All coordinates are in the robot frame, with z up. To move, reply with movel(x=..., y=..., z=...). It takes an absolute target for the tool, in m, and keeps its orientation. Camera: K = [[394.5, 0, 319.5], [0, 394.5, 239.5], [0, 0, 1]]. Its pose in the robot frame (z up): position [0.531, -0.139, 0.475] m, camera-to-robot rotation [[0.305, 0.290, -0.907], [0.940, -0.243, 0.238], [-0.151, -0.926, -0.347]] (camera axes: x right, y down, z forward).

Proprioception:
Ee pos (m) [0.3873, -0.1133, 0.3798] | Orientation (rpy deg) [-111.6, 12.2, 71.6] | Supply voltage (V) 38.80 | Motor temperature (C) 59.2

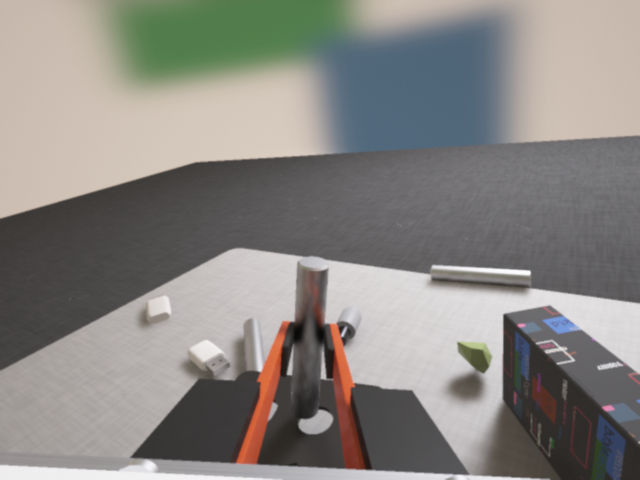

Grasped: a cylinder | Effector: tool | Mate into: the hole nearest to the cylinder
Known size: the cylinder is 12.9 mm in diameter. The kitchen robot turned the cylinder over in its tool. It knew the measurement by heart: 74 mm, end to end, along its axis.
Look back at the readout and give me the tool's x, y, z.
[0.3873, -0.1133, 0.3798]

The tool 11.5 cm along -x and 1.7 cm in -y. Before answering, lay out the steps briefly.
Now at [0.3873, -0.1133, 0.3798]
Move by [-0.1150, -0.0170, 0.0000]
x: 0.3873 - 0.1150 = 0.2723
y: -0.1133 - 0.0170 = -0.1303
z: 0.3798 + 0.0000 = 0.3798
So: movel(x=0.2723, y=-0.1303, z=0.3798)
